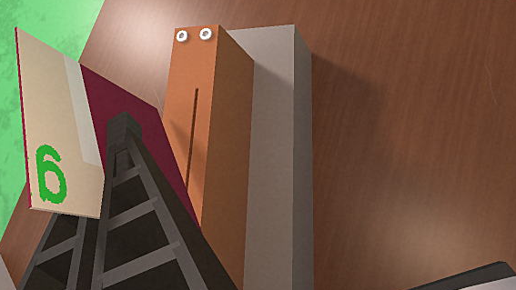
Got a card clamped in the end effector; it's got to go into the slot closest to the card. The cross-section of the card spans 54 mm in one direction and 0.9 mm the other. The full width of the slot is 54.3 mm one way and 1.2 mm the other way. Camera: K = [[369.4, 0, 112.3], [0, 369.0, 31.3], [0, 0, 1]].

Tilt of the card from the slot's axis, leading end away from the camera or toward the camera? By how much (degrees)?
0°
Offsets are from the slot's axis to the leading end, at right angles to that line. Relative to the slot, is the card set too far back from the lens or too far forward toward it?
Too far back from the lens, 1 mm.
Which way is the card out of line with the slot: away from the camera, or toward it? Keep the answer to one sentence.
It is out of line away from the camera.
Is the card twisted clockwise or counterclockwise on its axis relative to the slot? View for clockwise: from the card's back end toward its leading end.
counterclockwise
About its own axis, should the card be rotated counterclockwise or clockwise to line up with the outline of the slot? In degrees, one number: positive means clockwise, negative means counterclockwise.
32
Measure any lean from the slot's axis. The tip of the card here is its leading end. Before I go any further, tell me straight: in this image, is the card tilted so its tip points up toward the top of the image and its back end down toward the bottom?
No
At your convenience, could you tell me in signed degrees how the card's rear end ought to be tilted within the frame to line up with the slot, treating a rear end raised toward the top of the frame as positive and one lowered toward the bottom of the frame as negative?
-2°
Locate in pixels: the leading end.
[176, 164]
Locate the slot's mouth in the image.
[190, 148]
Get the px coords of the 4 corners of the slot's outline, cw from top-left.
[195, 90], [198, 90], [184, 214], [182, 214]
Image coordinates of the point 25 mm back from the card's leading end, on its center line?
[145, 151]
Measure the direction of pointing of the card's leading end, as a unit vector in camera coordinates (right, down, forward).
[0.59, 0.44, 0.68]
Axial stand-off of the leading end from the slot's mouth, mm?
6 mm
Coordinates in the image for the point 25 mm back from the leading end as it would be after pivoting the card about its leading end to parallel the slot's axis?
[144, 154]
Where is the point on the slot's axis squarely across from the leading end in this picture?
[183, 146]
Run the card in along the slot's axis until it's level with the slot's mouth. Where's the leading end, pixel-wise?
[183, 166]
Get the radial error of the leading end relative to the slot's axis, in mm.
8
